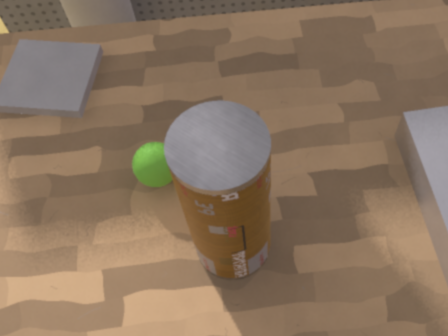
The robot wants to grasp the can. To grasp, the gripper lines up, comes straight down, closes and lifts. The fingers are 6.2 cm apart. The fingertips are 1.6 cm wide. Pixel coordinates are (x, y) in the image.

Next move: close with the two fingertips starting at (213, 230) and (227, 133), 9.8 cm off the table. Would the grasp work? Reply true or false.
true
